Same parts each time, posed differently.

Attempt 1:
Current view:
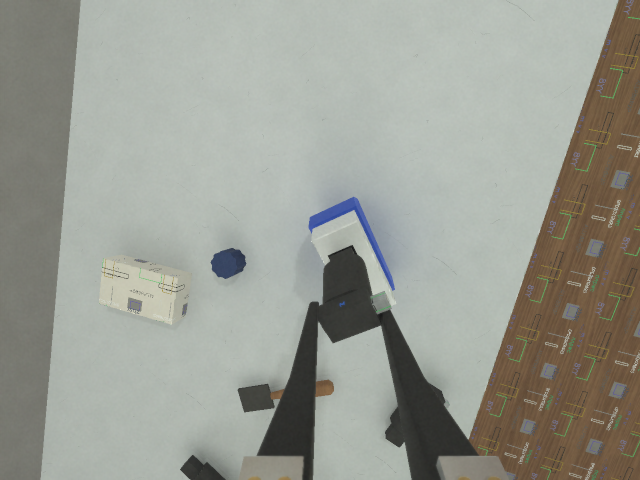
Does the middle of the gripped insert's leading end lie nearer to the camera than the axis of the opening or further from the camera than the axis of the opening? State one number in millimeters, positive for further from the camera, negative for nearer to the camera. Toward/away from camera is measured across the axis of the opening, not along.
0

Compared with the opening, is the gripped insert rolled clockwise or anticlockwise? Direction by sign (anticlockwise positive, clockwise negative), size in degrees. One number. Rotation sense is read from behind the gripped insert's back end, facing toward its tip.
0

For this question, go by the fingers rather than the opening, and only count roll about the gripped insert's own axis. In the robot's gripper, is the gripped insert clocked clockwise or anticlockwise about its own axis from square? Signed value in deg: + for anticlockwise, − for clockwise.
26
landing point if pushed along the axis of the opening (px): (343, 256)
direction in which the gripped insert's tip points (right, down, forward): [0.00, -0.44, 0.90]
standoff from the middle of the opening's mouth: 0 mm

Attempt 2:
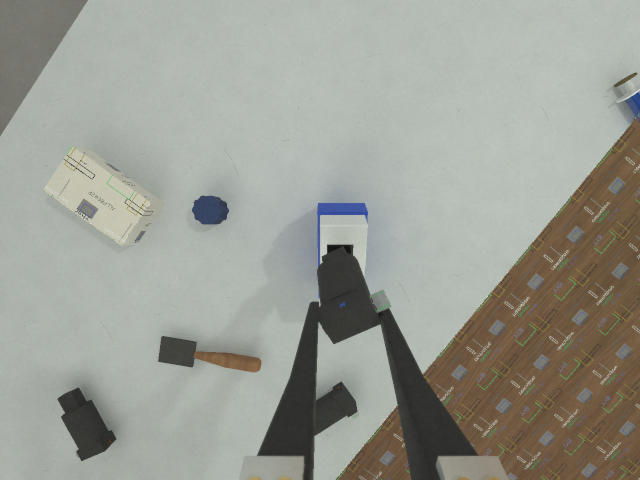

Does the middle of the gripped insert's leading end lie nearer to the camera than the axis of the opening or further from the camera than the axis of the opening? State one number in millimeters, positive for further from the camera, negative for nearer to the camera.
-3

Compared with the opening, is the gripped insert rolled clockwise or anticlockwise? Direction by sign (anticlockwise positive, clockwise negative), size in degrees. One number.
26

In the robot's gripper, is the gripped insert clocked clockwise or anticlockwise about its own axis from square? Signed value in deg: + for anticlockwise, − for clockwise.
26
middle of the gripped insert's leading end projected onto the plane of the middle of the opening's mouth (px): (334, 249)
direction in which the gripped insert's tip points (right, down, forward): [-0.09, -0.45, 0.89]
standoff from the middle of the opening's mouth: 12 mm

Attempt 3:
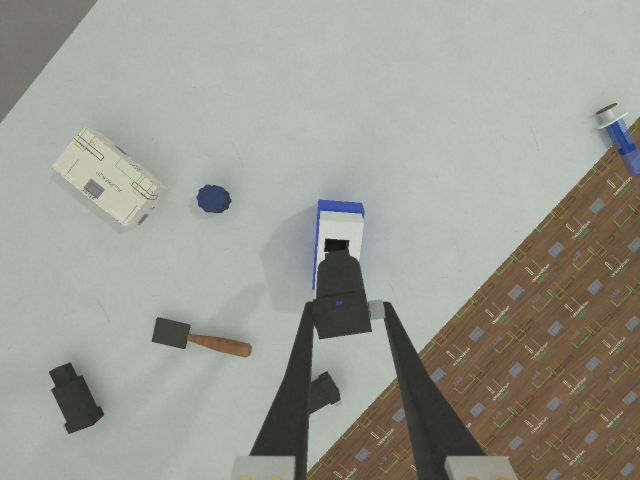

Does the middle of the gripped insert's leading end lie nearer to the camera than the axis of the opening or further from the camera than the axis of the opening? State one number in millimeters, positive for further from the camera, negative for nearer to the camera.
-6

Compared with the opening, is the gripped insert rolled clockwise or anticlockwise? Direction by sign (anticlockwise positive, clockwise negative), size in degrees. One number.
15

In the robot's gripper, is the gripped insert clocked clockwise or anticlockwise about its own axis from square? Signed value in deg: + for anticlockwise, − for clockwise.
11
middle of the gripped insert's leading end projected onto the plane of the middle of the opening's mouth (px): (336, 239)
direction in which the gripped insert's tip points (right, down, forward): [0.00, -0.44, 0.90]
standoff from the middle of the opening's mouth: 31 mm

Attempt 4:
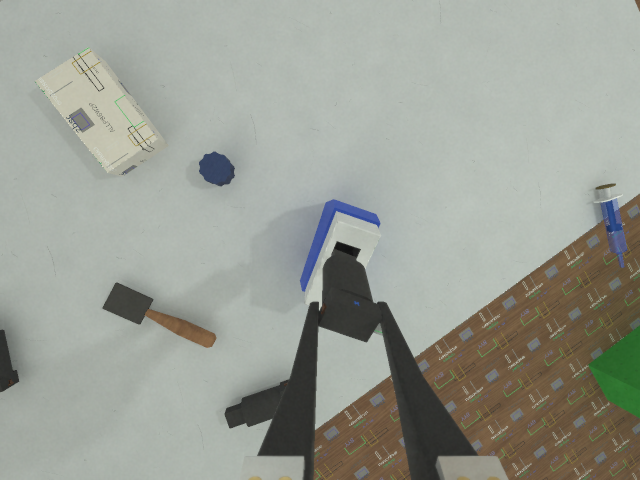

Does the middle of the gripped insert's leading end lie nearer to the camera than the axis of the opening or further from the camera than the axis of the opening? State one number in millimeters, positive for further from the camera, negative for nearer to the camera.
-2

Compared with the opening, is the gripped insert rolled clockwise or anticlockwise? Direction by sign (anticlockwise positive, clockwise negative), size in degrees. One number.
-3

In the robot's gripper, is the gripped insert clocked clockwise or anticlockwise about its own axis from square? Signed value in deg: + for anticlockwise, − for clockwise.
-23
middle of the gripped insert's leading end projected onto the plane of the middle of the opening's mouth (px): (341, 250)
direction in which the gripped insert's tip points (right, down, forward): [-0.01, -0.42, 0.91]
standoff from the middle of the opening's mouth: 13 mm

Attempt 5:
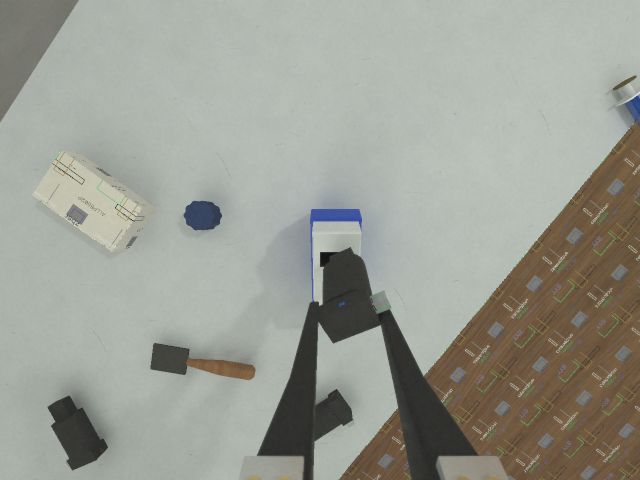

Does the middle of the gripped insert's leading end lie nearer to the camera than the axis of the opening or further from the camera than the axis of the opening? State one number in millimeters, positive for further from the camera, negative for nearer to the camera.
-4

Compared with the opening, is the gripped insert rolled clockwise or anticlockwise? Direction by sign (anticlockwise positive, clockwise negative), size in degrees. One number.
27

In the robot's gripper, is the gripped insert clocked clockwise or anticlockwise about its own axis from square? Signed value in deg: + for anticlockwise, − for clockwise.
27
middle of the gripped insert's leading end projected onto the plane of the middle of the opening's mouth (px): (342, 254)
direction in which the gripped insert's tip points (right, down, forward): [0.00, -0.44, 0.90]
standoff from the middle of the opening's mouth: 4 mm

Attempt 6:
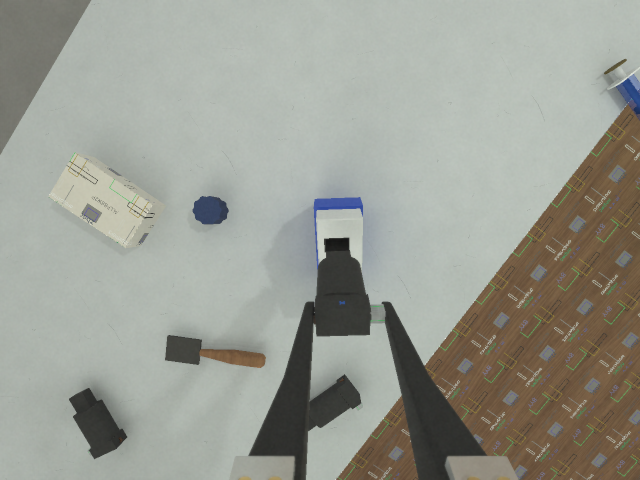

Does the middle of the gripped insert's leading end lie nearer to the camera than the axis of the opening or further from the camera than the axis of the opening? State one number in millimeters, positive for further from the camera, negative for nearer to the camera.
0

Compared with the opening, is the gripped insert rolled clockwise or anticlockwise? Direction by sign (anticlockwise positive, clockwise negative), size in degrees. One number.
0

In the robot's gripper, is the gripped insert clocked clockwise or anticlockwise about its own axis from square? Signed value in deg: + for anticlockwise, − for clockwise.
2
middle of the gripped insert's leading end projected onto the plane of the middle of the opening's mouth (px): (337, 245)
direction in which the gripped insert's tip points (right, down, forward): [0.00, -0.44, 0.90]
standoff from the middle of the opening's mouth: 20 mm

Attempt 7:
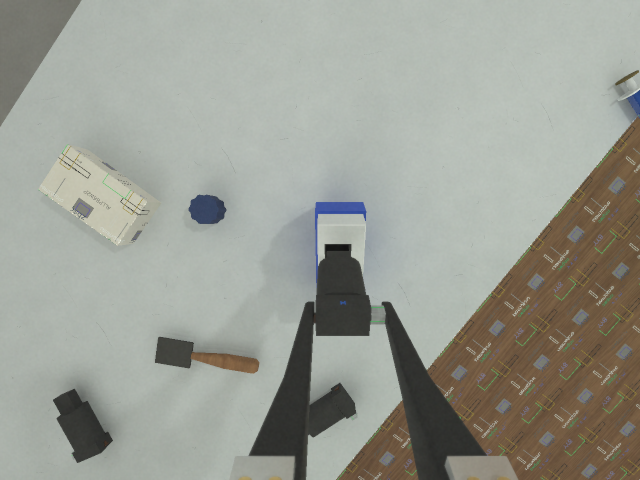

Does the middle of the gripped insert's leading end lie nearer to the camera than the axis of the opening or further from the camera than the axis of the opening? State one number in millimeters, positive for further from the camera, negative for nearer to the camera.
0

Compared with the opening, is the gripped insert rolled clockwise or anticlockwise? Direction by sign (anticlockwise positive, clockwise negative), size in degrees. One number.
0

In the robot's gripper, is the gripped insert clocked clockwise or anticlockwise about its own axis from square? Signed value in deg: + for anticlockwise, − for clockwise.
0
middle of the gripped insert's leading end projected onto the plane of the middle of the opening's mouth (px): (337, 251)
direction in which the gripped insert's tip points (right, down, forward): [0.00, -0.44, 0.90]
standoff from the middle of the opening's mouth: 9 mm

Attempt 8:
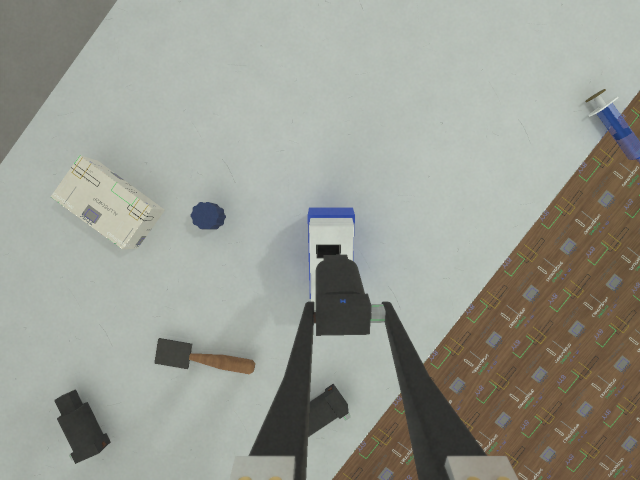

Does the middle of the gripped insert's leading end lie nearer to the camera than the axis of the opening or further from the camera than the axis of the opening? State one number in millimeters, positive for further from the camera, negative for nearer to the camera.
-4

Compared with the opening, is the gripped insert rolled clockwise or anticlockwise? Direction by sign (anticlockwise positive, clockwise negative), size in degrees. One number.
0

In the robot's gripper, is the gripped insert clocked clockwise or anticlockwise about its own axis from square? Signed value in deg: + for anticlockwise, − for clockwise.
0
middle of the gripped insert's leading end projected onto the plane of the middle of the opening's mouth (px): (334, 247)
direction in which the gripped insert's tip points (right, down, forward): [-0.03, -0.39, 0.92]
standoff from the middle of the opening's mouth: 26 mm
